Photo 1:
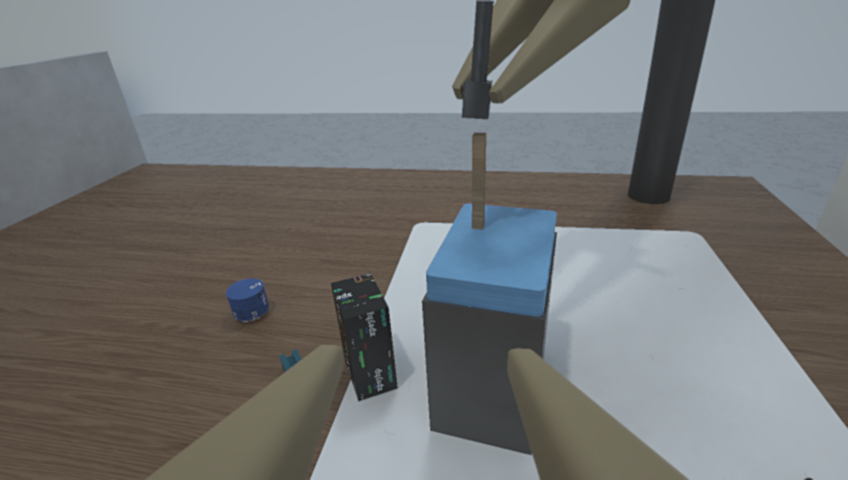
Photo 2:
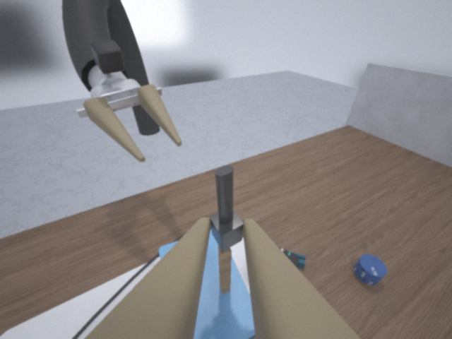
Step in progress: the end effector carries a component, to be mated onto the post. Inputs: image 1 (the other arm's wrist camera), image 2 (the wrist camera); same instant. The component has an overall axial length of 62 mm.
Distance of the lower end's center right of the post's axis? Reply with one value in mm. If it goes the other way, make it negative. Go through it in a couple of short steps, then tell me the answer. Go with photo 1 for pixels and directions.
Lower end at (475, 116), post at (479, 134)
Gap along the axis ≈ 11.1 mm
Pushed straight on, it lands at (475, 134)
Its miss has a component of 3.5 px left
Scale that way ≈ 1.62 px/mm
Offset = 3.5 / 1.62 = 2.2 mm
So: -2.2
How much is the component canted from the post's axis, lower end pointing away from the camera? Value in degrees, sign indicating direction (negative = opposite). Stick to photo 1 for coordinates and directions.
-4
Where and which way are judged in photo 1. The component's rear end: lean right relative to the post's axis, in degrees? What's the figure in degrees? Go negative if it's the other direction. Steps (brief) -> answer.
Lower end at (475, 116)
50 mm back along its center line: (483, 25)
If it were straight, that would be at (476, 25)
The difference has a component of 6.6 px right
At about 1.81 px/mm, that's 6.6 / 1.81 = 3.6 mm
Its rear end leans asin(3.6 / 50) = 4° that way, so its lower end points left
So: 4
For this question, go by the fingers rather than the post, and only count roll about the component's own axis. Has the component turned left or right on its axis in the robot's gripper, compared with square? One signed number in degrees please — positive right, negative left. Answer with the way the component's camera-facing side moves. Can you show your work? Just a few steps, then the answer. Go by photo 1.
Across its lower end, its midline runs from (462, 115) to (489, 117)
Square in the fingers, that would run from (465, 114) to (486, 118)
So it's rolled about 31° right
So: 31
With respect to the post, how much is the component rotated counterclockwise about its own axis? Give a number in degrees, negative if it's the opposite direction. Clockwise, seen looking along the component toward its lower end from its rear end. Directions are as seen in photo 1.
7
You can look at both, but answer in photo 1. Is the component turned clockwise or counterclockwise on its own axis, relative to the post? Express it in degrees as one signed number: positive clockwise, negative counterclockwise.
-7
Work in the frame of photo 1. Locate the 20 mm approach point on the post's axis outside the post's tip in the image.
(479, 101)
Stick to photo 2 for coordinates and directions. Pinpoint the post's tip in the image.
(224, 247)
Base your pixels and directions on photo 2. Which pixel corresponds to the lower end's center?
(226, 236)
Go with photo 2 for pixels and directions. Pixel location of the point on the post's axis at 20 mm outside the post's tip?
(224, 230)
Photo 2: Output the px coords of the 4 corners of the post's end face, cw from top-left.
(217, 245), (227, 241), (231, 250), (221, 254)
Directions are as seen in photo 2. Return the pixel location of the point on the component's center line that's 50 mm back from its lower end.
(224, 187)
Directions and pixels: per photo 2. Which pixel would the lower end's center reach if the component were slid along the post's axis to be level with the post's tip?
(226, 245)
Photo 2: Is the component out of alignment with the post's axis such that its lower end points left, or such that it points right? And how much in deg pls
right, 1°
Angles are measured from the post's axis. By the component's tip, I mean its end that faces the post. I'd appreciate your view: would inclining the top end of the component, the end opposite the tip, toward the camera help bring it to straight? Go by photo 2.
No
